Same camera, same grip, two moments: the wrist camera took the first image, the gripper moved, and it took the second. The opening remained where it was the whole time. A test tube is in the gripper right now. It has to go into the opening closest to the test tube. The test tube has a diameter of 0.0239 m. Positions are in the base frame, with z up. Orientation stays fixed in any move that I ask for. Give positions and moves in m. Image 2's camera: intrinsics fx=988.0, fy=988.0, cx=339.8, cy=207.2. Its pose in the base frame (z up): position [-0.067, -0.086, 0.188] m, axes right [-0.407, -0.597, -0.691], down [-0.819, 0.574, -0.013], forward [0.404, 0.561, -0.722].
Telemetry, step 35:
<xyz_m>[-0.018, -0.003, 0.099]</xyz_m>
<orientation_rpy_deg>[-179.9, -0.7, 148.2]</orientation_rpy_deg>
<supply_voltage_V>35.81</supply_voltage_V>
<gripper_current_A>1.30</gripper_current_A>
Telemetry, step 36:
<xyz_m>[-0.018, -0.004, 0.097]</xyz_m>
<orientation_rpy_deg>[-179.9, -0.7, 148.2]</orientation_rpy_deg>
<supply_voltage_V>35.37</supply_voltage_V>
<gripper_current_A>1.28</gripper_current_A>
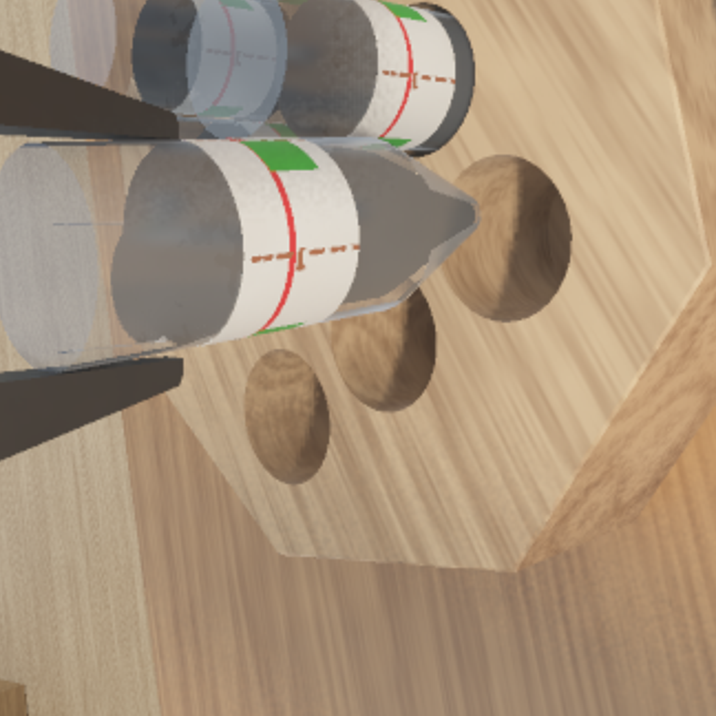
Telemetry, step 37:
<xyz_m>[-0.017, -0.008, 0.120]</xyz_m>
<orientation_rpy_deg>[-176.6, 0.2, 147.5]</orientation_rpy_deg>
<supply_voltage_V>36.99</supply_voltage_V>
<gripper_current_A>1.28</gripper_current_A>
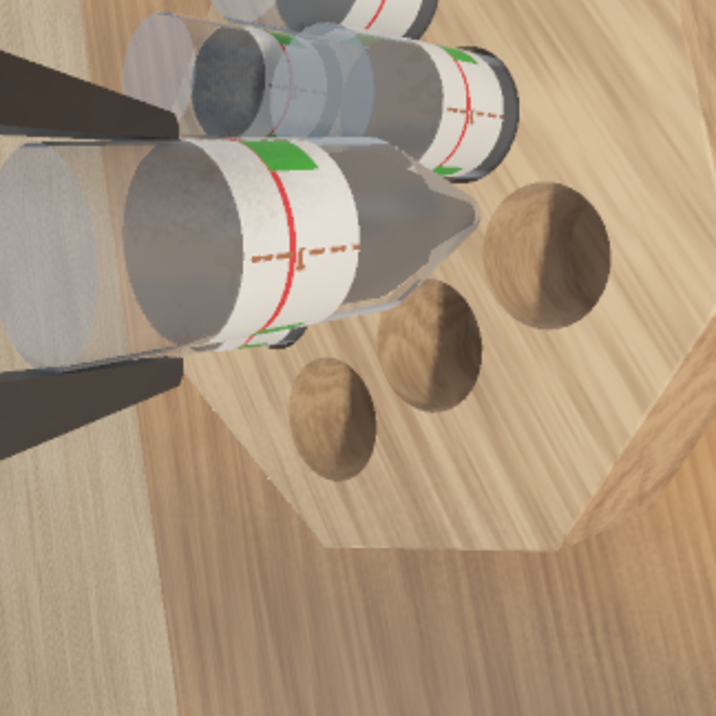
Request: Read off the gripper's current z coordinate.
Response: 0.120 m

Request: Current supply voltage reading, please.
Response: 36.99 V

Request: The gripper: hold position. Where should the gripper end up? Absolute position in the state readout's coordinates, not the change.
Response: [-0.017, -0.008, 0.120]
